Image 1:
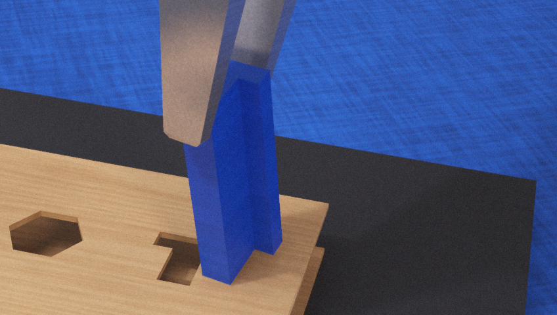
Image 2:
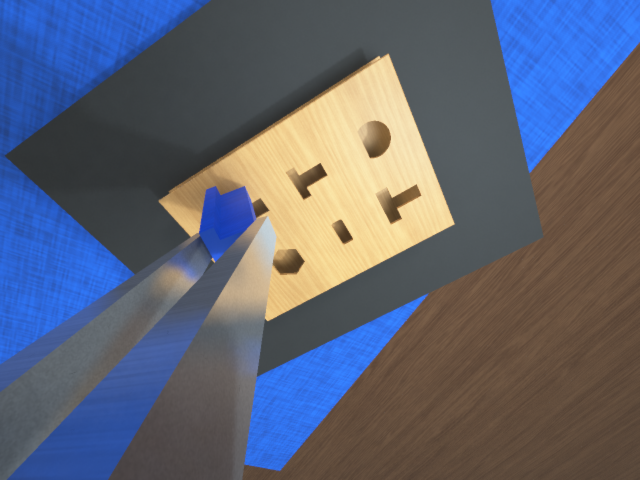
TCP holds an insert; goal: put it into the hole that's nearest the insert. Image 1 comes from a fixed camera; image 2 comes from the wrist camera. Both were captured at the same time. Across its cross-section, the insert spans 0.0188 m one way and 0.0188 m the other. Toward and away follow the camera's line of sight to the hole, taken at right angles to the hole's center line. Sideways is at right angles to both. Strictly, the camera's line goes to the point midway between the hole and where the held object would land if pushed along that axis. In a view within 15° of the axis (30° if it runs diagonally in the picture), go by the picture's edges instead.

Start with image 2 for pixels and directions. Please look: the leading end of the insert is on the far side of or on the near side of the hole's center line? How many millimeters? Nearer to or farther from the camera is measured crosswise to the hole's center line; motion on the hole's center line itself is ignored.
near side, 4.4 mm
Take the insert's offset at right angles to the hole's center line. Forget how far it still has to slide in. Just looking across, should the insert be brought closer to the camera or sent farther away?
farther away
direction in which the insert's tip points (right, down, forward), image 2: [-0.28, -0.42, 0.86]
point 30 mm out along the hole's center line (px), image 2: [243, 237]
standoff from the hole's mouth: 2.1 mm
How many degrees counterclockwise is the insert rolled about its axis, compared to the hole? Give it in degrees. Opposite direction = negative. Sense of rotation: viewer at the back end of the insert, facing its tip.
-13
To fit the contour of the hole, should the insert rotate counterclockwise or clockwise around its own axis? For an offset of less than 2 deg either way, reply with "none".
counterclockwise
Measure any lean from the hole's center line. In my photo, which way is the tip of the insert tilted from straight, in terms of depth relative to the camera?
Away from the camera
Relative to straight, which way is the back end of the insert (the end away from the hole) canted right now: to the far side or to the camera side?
Camera side
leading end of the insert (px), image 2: [231, 199]
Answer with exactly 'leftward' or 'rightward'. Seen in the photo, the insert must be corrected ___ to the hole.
rightward
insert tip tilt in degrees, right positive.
-9
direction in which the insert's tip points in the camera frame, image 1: [0.05, 0.74, 0.67]
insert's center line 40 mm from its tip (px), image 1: [220, 139]
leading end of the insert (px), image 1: [233, 255]
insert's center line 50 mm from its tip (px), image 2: [234, 237]
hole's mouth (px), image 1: [184, 259]
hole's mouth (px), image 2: [250, 213]
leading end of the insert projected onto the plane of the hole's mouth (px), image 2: [231, 197]
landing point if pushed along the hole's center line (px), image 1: [233, 261]
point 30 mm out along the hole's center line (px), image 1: [185, 162]
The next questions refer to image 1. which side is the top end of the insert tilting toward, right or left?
left
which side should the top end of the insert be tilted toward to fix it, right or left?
right
